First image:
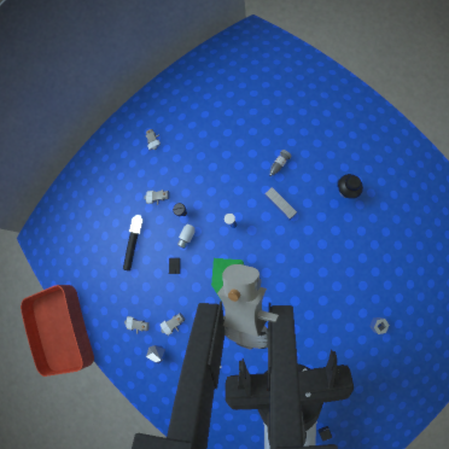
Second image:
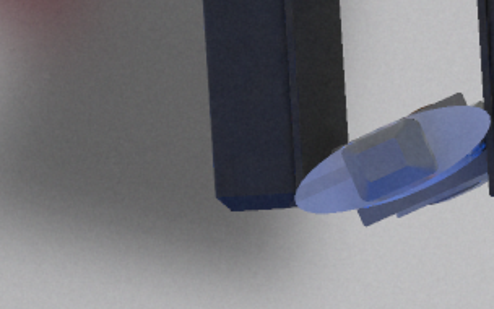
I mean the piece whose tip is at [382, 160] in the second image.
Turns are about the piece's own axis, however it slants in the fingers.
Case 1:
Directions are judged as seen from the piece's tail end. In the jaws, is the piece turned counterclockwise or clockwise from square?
Clockwise
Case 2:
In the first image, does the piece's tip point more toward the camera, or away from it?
Away
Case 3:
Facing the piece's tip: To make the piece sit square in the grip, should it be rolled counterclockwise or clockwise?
Clockwise
